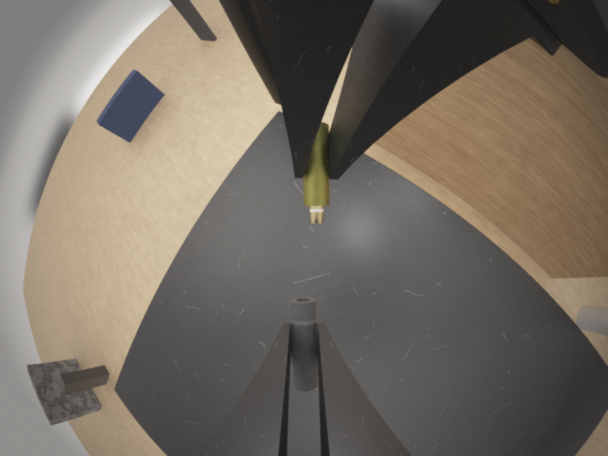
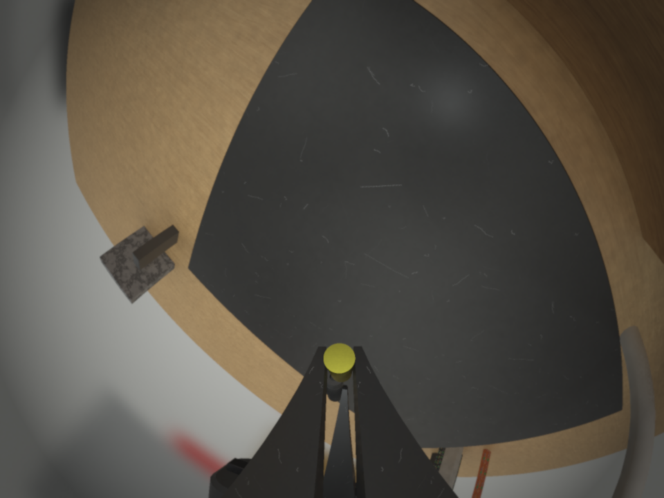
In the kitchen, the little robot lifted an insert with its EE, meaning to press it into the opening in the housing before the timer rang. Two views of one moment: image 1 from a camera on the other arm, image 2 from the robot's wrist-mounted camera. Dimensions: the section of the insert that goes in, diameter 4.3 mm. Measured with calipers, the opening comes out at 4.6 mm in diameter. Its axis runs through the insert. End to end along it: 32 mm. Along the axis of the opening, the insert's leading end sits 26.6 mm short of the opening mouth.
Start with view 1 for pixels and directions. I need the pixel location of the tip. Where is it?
(316, 222)
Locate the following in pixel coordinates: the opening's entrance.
(302, 300)
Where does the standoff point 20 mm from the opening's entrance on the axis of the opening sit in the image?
(301, 243)
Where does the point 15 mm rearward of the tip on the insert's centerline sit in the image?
(316, 175)
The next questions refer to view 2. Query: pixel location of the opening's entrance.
(334, 376)
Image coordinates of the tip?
(341, 374)
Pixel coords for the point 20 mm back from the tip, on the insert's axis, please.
(340, 365)
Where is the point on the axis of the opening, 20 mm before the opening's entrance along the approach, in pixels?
(333, 362)
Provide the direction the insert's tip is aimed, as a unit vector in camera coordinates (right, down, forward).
[0.06, 0.59, 0.80]
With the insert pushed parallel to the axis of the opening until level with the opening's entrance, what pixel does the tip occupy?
(341, 391)
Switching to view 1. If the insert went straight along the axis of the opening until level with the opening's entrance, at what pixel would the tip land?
(318, 304)
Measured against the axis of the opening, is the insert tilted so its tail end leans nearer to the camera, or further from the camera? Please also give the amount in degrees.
11.2 degrees nearer
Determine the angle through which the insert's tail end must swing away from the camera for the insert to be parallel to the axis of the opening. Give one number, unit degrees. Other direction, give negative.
11.2
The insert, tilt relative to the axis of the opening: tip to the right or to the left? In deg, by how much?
0.7 degrees left
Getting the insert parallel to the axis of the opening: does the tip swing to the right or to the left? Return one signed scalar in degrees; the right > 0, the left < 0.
0.7
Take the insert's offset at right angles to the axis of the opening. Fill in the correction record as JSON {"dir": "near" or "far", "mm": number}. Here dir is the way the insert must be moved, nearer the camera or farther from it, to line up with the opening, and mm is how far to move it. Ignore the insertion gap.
{"dir": "far", "mm": 7.3}
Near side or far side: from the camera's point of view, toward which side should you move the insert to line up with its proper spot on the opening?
Far side
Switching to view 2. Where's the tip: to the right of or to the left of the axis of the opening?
right
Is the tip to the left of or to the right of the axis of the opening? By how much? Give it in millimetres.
3.5 mm right
